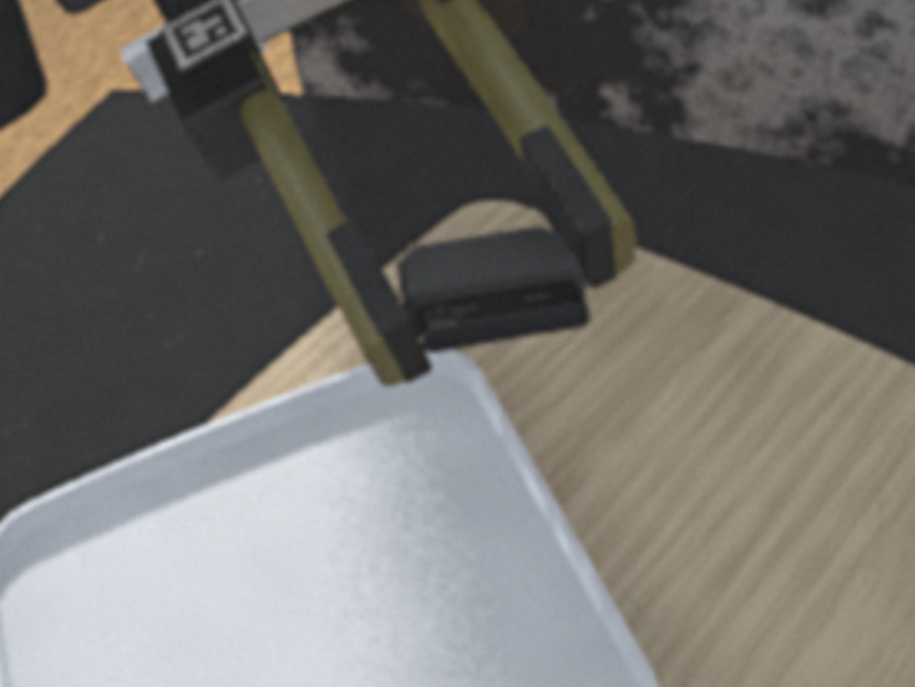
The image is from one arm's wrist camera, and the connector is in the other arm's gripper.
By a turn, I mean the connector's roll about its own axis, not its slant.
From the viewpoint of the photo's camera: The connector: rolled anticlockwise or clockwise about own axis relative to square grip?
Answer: Clockwise
